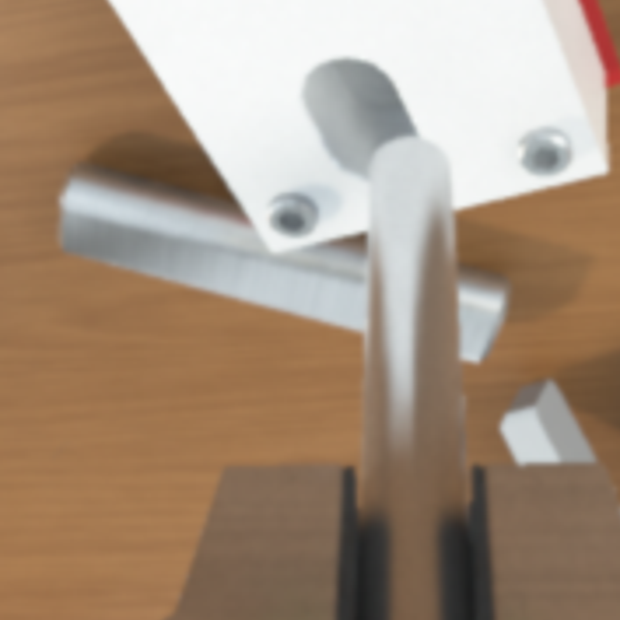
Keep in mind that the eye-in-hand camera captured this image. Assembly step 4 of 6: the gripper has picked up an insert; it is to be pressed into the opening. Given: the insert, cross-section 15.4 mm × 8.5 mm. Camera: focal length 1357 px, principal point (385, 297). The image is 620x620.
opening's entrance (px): (362, 122)
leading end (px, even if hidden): (411, 192)
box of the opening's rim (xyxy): [301, 59, 421, 180]
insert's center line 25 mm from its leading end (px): (412, 356)
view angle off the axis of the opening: 40°
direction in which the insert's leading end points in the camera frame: [0.01, -0.66, 0.75]
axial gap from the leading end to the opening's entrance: 10.3 mm
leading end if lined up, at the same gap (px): (352, 184)
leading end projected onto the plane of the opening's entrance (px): (418, 129)

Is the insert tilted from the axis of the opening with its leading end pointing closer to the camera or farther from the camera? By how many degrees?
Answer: 6° farther

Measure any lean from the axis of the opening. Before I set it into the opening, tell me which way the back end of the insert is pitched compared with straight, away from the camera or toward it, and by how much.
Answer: Toward the camera by 6°

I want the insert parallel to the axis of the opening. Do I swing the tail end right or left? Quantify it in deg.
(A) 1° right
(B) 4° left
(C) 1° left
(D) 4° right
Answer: B

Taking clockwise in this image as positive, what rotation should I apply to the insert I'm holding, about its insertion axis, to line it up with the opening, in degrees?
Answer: -21°

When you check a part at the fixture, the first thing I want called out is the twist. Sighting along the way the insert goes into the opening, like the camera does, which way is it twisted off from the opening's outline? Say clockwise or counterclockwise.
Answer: clockwise
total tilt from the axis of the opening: 7°
